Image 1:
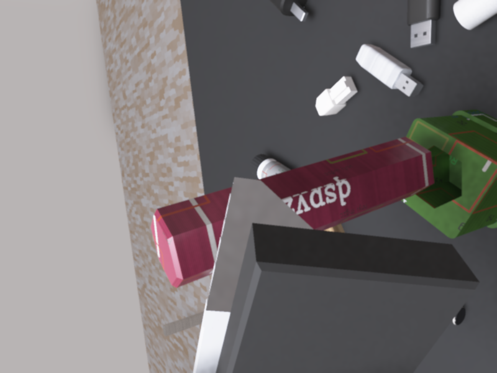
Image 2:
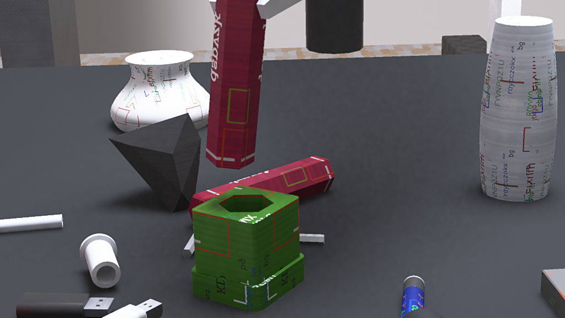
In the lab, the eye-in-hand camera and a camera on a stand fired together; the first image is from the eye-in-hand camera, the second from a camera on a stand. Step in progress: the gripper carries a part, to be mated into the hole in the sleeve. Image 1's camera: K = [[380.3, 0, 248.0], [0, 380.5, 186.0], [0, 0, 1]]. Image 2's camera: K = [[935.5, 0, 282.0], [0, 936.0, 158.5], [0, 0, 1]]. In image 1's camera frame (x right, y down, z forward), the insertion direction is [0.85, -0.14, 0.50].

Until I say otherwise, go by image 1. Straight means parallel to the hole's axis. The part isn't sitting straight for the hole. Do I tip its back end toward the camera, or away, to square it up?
Toward
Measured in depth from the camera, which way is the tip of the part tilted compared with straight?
Toward the camera
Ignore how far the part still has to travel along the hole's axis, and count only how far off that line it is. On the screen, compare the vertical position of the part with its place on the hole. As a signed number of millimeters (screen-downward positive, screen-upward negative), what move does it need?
+6.6 mm
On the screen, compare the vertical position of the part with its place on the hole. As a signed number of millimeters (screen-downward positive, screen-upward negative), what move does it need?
+6.6 mm
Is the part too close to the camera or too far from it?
Too close
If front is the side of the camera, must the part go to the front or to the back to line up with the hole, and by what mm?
To the back, 5.5 mm.
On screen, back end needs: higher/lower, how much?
Higher, 6°
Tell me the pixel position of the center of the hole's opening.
(434, 177)
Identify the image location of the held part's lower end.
(411, 165)
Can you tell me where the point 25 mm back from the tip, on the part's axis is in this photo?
(365, 181)
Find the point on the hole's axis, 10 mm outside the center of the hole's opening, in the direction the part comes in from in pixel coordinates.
(419, 180)
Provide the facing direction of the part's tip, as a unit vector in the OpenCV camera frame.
[0.87, -0.26, 0.43]
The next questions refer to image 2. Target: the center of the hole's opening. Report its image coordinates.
(246, 203)
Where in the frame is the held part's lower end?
(229, 161)
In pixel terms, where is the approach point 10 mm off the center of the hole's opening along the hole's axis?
(245, 184)
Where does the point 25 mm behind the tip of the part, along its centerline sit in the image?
(233, 113)
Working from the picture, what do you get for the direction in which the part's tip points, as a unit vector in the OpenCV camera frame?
[-0.09, 0.92, 0.38]
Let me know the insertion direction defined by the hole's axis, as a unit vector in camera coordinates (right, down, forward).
[0.03, 0.95, 0.31]
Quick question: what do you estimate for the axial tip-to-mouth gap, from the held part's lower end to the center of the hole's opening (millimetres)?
20.8
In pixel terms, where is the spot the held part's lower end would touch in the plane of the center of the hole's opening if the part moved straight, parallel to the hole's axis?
(231, 200)
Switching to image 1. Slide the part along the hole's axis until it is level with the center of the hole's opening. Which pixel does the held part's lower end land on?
(442, 160)
